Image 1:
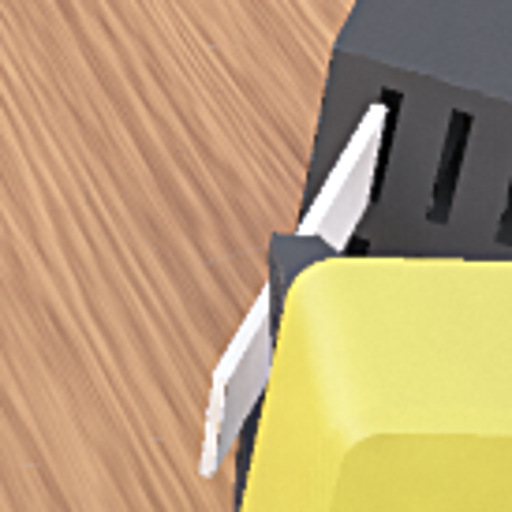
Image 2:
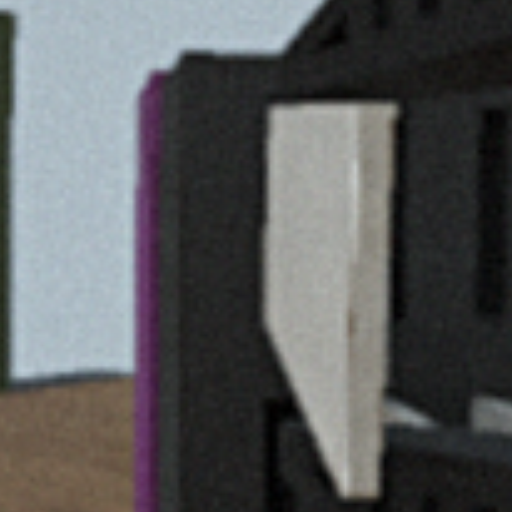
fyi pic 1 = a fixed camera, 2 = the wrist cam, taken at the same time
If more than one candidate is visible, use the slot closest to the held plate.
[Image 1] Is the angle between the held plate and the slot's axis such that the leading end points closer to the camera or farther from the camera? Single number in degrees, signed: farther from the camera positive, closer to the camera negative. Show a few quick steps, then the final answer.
If it were straight, the held plate would be seen about 40° from end-on
It's seen about 46° from end-on
Its tail end leans 46 - 40 = 6° farther from the camera, so its leading end points closer to the camera
=> -6
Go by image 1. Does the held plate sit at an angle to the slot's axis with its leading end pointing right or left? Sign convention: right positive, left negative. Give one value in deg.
4
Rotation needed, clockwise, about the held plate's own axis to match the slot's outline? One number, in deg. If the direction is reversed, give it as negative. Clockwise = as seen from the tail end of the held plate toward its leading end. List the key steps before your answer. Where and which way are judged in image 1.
Across its leading end, its midline runs from [364, 152] to [376, 157]
Matched to the slot, that would run from [364, 152] to [376, 157]
So it's rolled about 0°
=> 0
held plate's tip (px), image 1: [370, 154]
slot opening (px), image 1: [380, 146]
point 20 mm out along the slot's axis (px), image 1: [351, 209]
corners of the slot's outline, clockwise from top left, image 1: [382, 86], [403, 93], [378, 204], [357, 197]
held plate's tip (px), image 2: [277, 214]
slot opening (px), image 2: [283, 209]
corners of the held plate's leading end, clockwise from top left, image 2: [270, 106], [290, 107], [284, 320], [264, 319]
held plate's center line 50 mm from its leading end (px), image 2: [325, 262]
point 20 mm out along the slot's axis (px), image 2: [313, 209]
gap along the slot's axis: 2.6 mm
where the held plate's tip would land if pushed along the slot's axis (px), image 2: [274, 214]
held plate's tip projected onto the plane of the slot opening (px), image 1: [374, 147]
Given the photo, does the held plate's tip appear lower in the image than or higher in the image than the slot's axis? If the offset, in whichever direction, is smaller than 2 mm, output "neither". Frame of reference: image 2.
neither
